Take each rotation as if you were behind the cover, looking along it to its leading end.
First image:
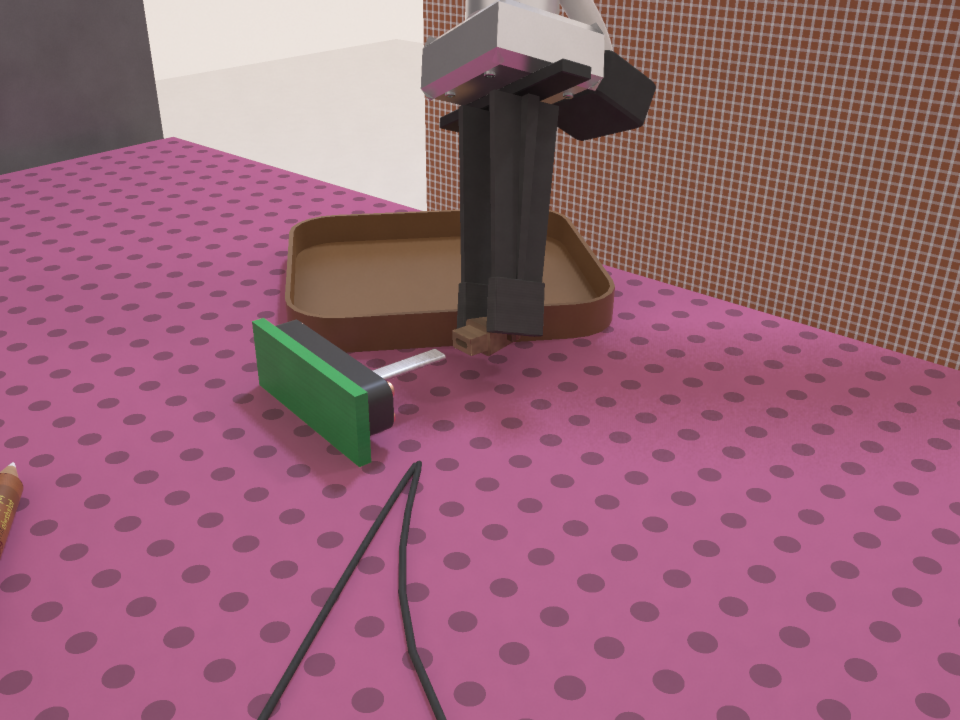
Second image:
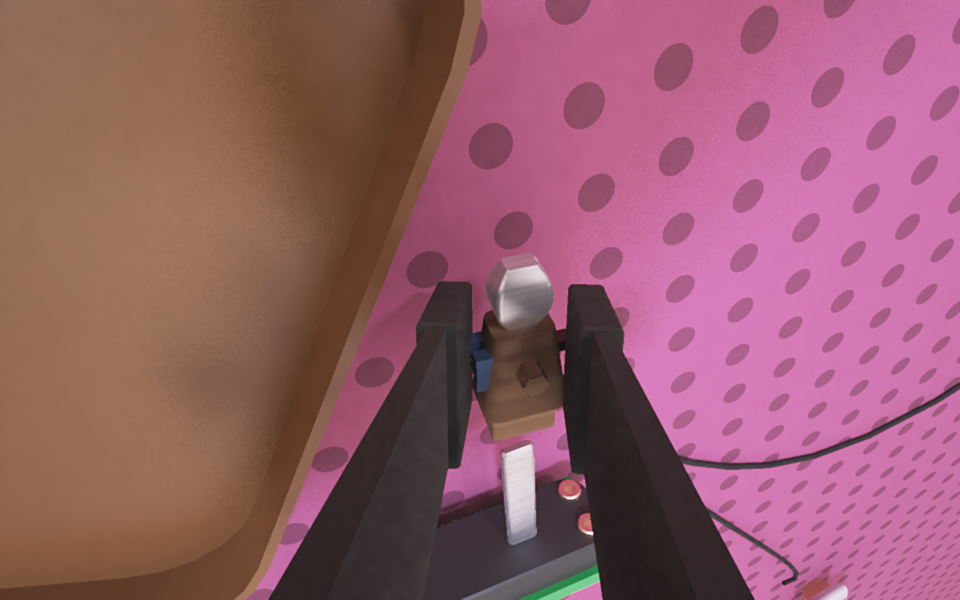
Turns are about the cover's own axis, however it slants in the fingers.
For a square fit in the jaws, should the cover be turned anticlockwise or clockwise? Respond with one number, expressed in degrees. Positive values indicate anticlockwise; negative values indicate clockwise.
-20
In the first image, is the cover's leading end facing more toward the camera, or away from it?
Toward
